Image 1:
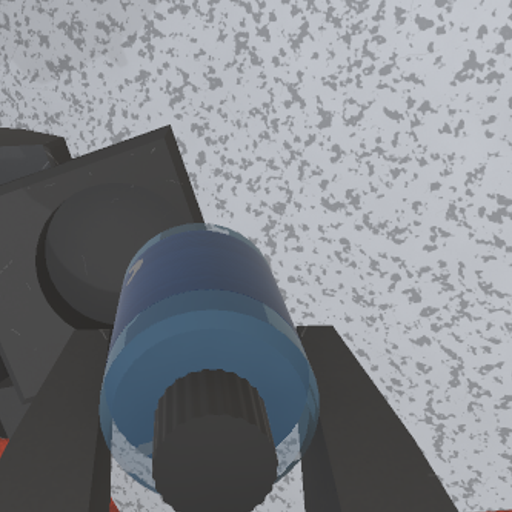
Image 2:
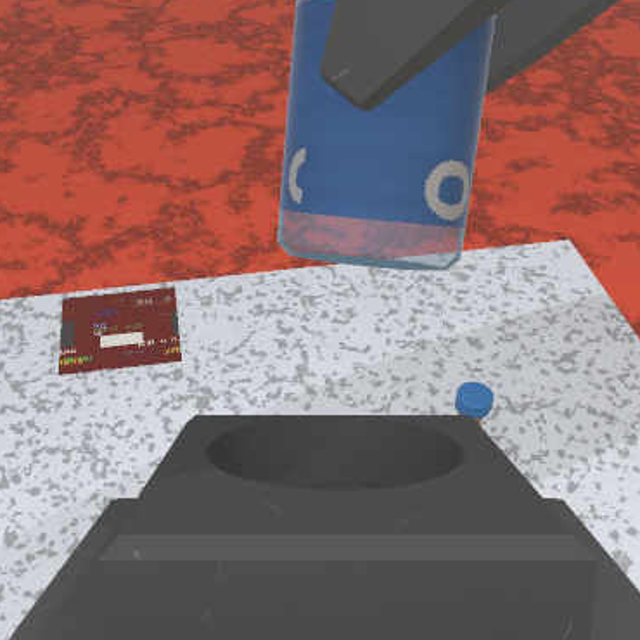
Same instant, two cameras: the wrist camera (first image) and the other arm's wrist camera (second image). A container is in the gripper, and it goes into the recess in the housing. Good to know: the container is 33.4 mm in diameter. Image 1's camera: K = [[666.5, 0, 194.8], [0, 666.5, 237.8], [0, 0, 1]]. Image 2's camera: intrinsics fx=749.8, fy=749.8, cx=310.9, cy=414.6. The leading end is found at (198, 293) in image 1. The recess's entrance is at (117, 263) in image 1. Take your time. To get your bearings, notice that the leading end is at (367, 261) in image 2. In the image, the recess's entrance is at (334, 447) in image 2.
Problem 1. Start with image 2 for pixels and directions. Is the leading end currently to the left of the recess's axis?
No
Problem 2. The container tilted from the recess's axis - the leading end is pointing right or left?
Left
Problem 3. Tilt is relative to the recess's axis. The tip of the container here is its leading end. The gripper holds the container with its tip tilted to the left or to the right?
The tip is tilted to the left.
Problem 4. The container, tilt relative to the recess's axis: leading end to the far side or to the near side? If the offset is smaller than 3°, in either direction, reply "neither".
neither
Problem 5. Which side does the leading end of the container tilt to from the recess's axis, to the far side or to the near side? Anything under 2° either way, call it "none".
none
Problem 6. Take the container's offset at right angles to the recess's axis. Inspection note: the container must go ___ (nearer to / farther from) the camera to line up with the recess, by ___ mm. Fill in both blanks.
Nearer to, 19.8 mm
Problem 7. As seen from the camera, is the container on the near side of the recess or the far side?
far
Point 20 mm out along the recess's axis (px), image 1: (109, 284)
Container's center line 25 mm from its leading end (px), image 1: (203, 343)
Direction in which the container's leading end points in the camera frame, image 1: [-0.03, -0.29, 0.96]
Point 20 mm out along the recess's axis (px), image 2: (335, 328)
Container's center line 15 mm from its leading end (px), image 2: (376, 175)
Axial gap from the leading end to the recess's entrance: 0.0298 m
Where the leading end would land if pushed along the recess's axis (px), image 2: (364, 419)
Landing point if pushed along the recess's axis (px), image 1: (195, 261)
